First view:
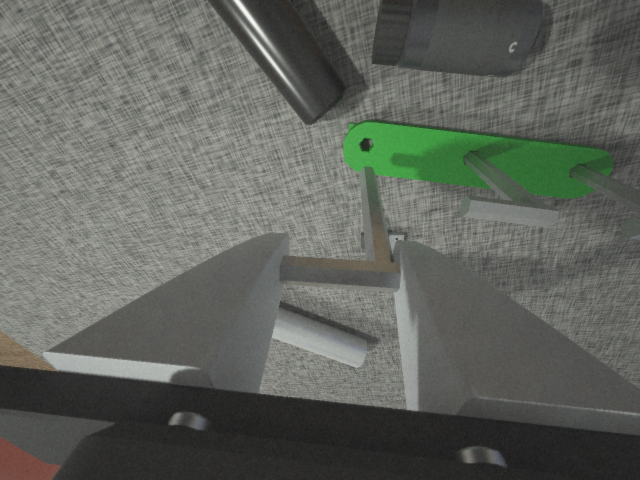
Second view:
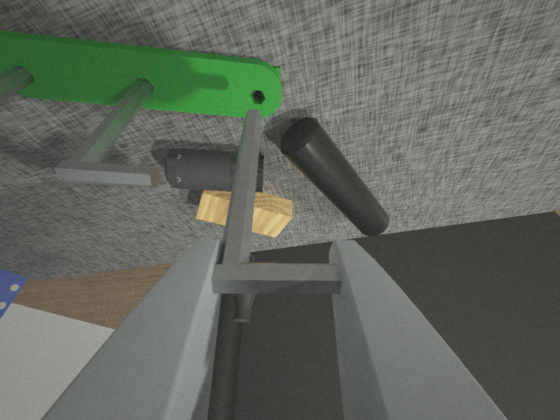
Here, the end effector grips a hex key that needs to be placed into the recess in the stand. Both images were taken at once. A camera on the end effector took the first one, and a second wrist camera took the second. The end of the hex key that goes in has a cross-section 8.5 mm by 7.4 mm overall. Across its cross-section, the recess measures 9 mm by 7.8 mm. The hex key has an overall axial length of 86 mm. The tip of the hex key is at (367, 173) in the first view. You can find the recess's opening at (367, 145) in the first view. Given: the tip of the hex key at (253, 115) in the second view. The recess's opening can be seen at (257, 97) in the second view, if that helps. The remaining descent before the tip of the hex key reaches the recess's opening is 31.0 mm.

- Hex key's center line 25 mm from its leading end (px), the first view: (370, 192)
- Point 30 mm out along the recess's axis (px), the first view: (369, 160)
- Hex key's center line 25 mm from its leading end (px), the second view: (249, 147)
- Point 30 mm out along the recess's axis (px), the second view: (253, 126)
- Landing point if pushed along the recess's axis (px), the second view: (257, 86)
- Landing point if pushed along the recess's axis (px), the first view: (365, 155)

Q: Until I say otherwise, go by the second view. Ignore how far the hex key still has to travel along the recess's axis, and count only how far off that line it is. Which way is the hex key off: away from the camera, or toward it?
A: toward

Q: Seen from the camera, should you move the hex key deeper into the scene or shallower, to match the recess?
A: Deeper

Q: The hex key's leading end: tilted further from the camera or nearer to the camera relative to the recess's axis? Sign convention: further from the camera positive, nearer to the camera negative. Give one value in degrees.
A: 0
